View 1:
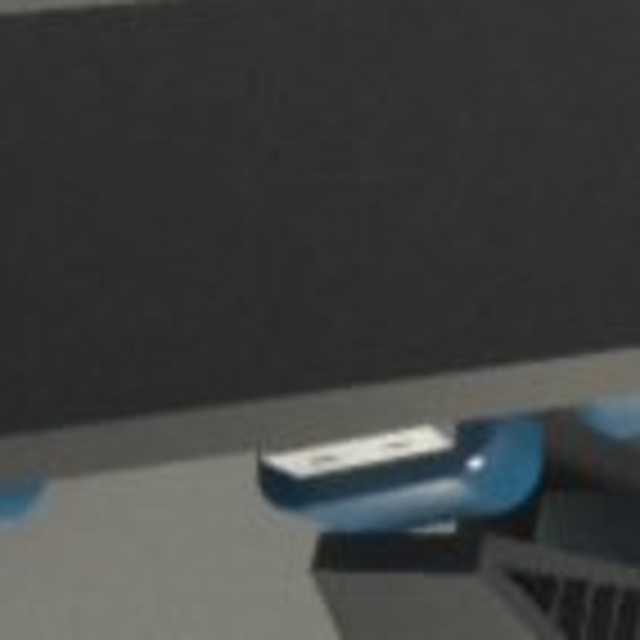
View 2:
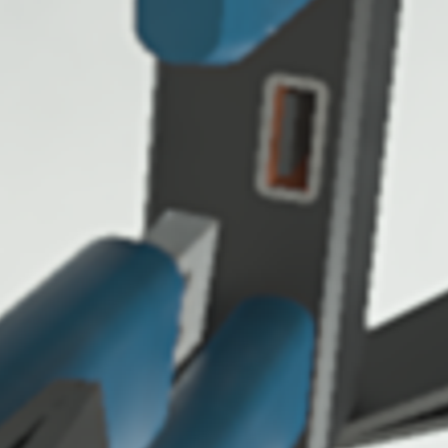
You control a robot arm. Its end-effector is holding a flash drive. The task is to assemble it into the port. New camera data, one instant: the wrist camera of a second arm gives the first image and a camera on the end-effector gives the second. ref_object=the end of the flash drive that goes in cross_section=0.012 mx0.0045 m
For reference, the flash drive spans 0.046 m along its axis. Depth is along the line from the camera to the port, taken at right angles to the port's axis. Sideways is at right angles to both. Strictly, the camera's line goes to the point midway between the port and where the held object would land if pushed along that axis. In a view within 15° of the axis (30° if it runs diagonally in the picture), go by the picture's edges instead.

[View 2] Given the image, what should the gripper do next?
Tilt the flash drive's tail end 2° toward the bottom of the picture, pivoting on its tip. Roll it 3° counterclockwise, as seen from its tail end. Shift the flash drive 1.8 mm toward the top of the picture. Then slide it straight in.

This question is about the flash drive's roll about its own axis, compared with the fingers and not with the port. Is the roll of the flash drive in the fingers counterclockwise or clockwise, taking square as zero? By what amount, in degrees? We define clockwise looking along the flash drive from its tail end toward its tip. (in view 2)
clockwise, 13°

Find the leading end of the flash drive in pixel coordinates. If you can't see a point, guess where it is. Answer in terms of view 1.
[346, 410]

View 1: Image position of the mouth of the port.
[194, 344]

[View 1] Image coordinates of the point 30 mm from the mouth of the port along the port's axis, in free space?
[328, 417]

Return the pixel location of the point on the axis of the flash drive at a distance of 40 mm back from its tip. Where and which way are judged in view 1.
[440, 469]

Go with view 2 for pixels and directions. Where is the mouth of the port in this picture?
[292, 138]

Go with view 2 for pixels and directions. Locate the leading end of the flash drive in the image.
[184, 275]

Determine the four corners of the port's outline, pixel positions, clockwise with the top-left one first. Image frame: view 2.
[274, 82], [319, 89], [309, 193], [265, 187]

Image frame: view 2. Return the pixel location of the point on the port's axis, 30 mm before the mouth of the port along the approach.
[176, 267]

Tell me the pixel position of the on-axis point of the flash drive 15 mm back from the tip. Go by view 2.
[104, 357]

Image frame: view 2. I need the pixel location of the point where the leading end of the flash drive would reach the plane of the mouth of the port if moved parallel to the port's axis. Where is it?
[291, 154]

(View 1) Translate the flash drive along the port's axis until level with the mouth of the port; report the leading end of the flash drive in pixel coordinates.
[226, 341]

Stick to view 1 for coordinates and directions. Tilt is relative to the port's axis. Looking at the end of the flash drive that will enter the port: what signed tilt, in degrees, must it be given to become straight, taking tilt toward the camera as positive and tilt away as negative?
-2°

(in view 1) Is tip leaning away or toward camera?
toward
